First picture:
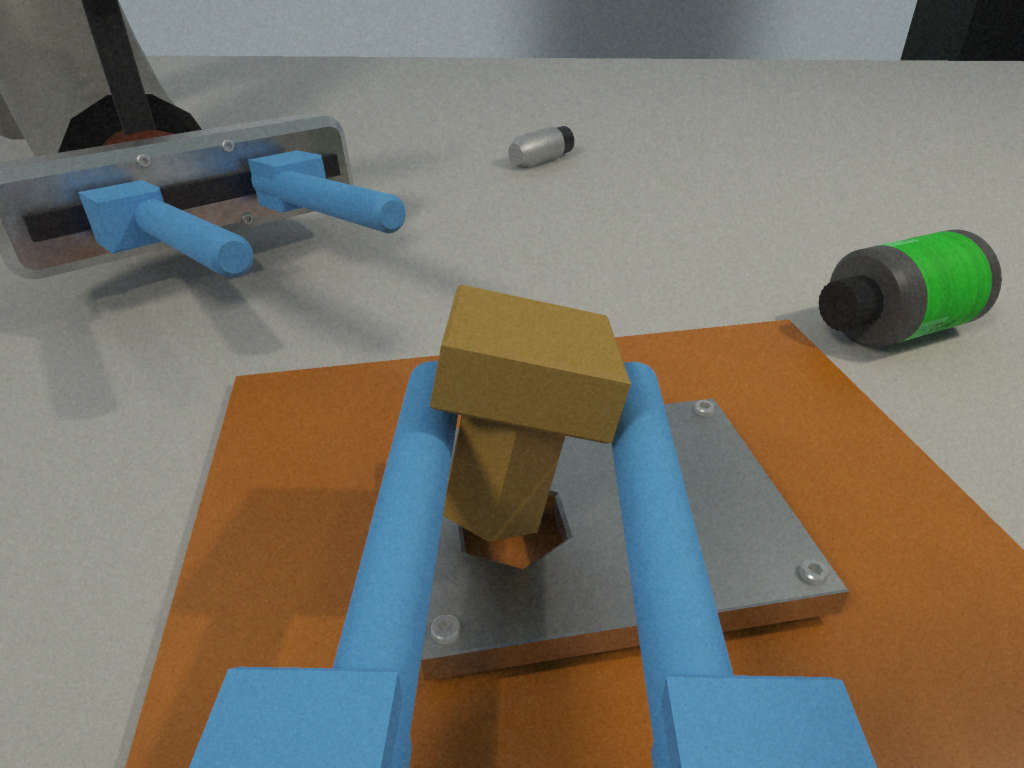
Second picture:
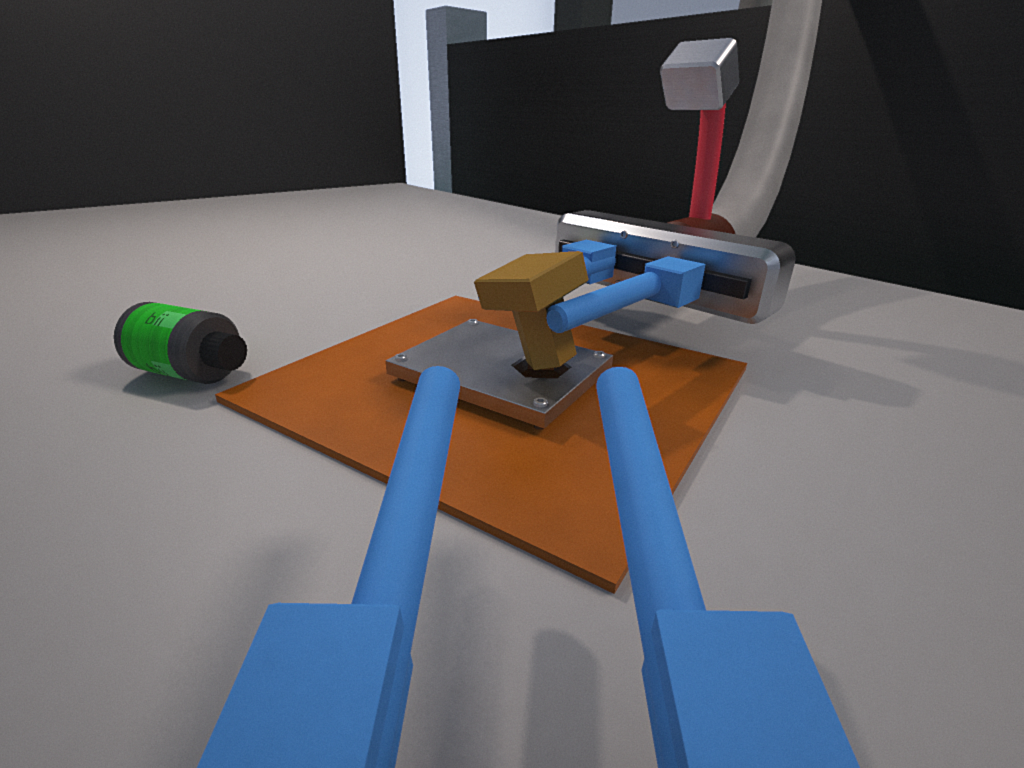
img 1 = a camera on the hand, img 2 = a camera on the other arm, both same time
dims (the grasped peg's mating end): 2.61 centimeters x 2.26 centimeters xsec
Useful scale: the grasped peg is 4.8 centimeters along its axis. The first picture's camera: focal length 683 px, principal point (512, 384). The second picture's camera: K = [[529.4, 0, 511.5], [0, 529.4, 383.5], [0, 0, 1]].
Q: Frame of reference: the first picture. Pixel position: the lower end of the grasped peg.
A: (490, 509)
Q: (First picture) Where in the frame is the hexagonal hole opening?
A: (512, 521)
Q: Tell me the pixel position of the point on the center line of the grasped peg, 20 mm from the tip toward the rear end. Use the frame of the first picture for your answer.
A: (507, 439)
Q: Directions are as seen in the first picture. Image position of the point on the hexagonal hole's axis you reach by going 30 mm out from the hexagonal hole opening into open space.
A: (510, 425)
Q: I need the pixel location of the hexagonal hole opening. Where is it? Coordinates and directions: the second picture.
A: (541, 366)
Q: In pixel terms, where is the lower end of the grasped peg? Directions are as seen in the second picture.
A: (551, 358)
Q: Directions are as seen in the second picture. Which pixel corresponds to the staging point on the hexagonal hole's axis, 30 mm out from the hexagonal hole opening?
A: (543, 309)
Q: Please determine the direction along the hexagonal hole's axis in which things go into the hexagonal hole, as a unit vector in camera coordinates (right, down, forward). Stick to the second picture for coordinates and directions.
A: [-0.02, 0.89, 0.46]
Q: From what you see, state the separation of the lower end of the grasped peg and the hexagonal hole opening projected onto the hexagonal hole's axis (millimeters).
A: 5.3
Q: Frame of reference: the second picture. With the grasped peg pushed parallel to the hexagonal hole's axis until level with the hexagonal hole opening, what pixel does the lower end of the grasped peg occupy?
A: (550, 368)
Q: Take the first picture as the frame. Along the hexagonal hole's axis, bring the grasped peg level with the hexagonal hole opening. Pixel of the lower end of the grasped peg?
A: (491, 525)
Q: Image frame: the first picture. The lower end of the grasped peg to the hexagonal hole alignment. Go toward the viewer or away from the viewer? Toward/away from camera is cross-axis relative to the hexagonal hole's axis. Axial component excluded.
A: away
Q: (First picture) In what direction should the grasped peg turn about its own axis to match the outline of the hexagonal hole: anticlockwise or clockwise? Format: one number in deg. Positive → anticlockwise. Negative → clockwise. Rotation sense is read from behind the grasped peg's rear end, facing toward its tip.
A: 11
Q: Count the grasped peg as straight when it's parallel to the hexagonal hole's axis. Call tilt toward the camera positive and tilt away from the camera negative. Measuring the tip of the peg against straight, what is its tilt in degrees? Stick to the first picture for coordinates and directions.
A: +9°
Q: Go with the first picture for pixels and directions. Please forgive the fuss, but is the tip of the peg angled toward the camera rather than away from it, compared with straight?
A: Yes
